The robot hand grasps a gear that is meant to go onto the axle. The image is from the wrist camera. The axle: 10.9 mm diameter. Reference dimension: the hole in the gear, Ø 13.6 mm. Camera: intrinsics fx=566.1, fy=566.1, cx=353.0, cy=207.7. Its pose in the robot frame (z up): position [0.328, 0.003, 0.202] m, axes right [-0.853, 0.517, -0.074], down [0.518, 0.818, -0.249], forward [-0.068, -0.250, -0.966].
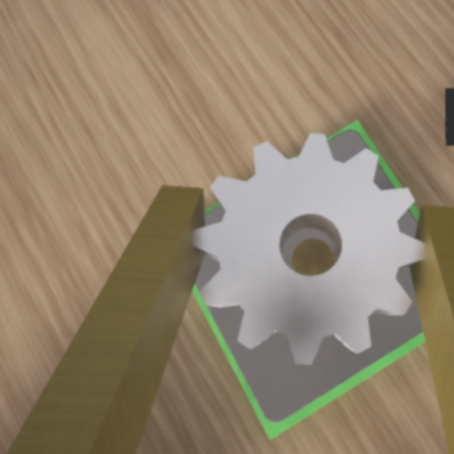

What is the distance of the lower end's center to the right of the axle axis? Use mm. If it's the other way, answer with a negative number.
0.0
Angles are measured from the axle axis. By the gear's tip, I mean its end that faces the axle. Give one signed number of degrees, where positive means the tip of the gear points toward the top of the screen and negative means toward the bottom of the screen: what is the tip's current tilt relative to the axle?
3
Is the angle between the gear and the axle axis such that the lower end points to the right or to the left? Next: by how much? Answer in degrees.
10 deg left
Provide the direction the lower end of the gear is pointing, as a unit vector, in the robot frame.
[0.11, -0.14, -0.98]
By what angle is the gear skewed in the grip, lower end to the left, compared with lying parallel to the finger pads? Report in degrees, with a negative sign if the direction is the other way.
0
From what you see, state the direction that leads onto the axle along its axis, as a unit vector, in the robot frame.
[0.00, 0.00, -1.00]
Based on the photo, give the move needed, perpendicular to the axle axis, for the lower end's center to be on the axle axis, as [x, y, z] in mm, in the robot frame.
[0.1, 0.1, 0.0]
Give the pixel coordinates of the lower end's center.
x=309, y=254
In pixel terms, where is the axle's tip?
x=312, y=258
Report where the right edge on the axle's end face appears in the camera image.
x=333, y=258
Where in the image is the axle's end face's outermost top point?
x=312, y=238
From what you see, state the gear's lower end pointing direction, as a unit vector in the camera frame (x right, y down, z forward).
[-0.09, 0.19, 0.98]
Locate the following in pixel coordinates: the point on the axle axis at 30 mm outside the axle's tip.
x=291, y=235
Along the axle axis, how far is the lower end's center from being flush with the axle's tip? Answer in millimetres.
Can't tell exactly when looking along the axis: about 0 to 16 mm. A look from the side would settle it.
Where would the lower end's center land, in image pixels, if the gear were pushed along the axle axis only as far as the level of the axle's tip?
x=312, y=258
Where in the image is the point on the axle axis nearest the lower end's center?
x=309, y=255
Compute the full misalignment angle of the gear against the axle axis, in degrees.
10
